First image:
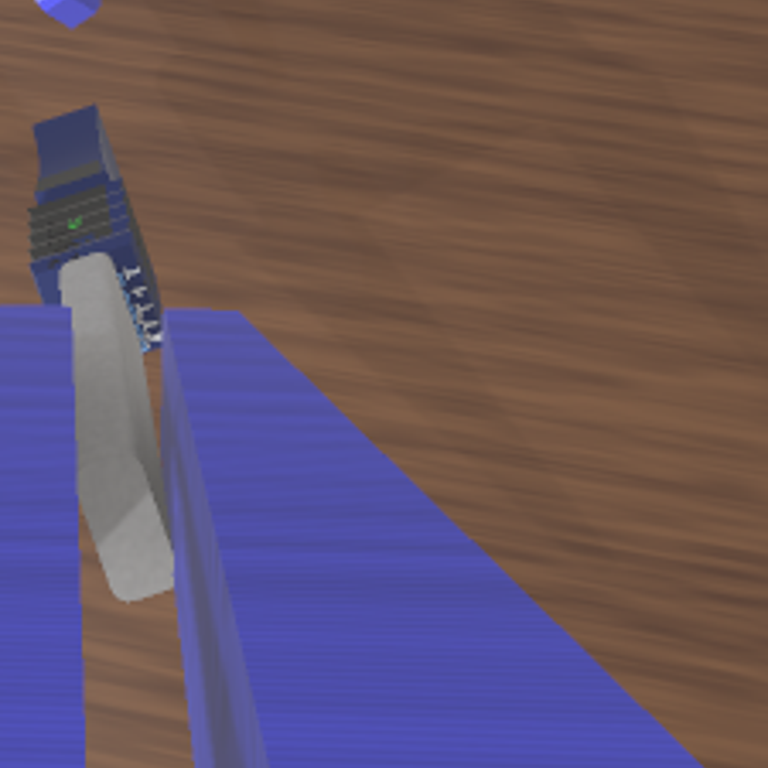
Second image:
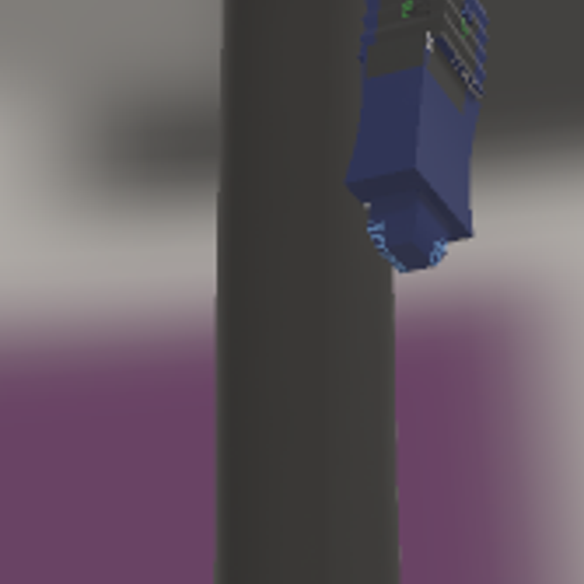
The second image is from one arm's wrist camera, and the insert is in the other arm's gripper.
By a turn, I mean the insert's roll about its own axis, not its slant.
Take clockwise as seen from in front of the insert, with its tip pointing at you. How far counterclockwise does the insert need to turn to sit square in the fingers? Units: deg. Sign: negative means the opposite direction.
19

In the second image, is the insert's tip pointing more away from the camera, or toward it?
Toward

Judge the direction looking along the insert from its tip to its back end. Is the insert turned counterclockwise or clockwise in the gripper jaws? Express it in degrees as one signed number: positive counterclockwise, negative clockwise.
-19

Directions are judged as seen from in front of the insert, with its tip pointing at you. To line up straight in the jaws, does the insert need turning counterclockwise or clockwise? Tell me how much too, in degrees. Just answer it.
Counterclockwise, 19°
